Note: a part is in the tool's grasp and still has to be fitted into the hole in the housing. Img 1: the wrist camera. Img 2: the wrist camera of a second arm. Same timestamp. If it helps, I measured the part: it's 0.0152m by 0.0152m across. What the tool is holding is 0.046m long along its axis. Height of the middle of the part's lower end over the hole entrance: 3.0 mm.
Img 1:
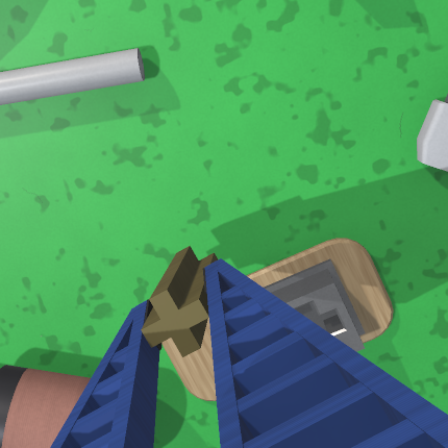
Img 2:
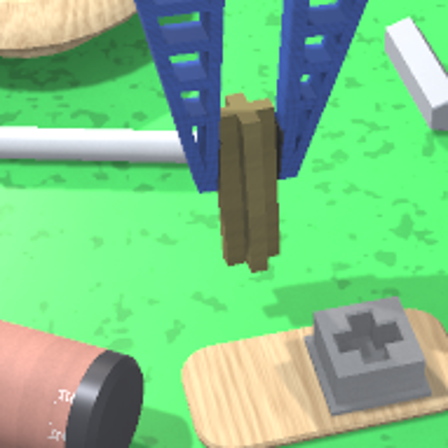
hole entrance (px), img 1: (313, 330)
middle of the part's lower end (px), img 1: (195, 271)
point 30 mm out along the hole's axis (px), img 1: (329, 386)
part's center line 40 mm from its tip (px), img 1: (178, 314)
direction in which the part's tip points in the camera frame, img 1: [0.12, -0.09, 0.99]
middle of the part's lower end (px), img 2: (251, 256)
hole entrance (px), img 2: (368, 335)
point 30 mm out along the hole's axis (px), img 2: (374, 255)
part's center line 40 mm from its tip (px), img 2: (243, 130)
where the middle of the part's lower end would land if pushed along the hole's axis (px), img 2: (252, 263)
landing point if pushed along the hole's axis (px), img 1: (196, 267)
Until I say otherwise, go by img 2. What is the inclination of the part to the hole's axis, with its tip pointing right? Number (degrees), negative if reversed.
2
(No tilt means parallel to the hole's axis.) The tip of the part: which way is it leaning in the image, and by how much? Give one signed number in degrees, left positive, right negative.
-2°
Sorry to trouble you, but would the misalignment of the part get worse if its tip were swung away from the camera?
No
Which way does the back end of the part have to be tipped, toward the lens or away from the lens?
Toward the lens
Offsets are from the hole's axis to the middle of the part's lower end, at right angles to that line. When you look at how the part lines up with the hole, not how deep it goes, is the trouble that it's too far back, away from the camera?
Yes
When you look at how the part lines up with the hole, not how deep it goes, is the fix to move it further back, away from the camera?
No
